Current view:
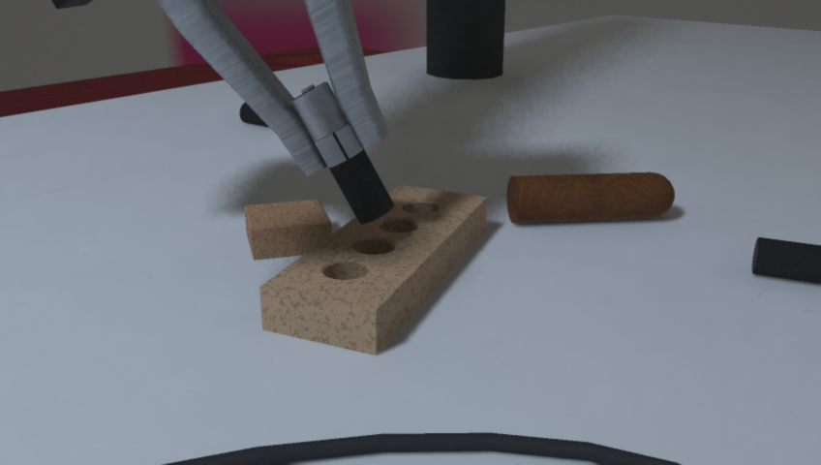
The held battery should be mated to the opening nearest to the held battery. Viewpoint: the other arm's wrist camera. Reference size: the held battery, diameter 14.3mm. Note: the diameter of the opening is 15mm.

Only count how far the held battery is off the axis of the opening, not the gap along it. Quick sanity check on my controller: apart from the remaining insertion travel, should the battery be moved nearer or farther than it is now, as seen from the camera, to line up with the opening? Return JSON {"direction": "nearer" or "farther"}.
{"direction": "nearer"}
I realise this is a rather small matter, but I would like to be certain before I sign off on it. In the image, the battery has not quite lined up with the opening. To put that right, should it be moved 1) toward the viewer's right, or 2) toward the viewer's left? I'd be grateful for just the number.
2
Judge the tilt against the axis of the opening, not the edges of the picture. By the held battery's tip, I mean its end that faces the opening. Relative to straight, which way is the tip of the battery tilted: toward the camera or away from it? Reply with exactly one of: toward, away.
toward
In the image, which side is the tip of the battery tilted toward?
Right
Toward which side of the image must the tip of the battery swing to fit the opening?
Left
